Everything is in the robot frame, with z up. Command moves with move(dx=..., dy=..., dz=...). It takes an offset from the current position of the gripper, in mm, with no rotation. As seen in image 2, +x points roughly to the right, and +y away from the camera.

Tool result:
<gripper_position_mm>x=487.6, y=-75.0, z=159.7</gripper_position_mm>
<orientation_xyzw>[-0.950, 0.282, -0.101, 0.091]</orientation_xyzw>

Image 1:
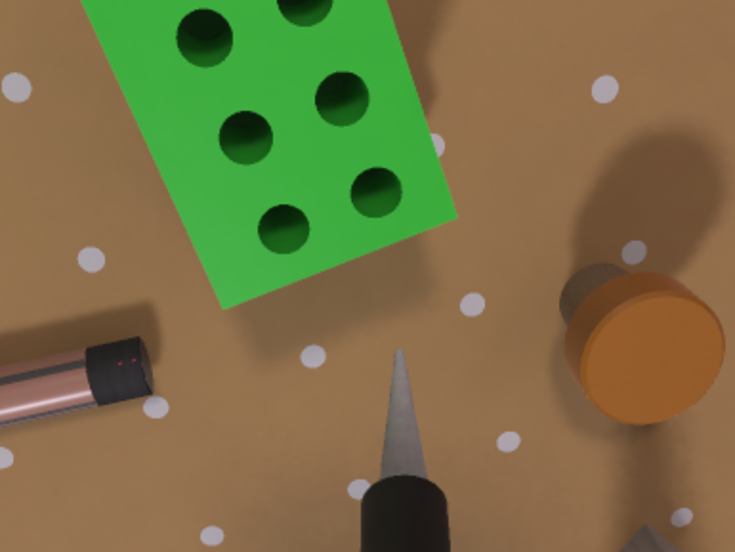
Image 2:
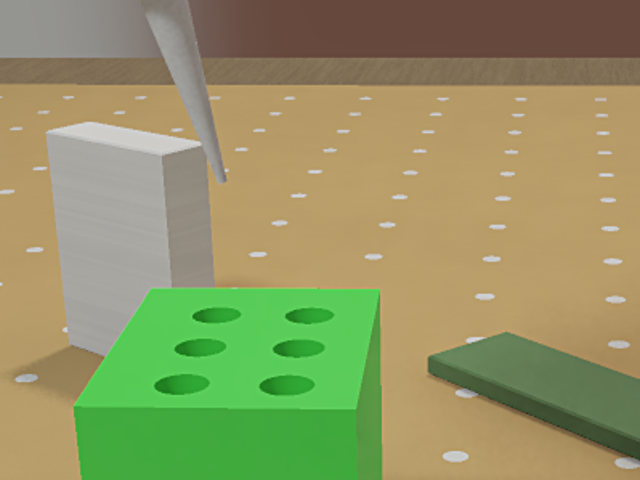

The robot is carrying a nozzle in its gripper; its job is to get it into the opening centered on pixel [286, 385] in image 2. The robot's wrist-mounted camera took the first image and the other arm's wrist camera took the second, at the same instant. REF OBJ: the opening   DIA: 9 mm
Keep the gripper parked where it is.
move(dx=0.0, dy=0.0, dz=0.0)
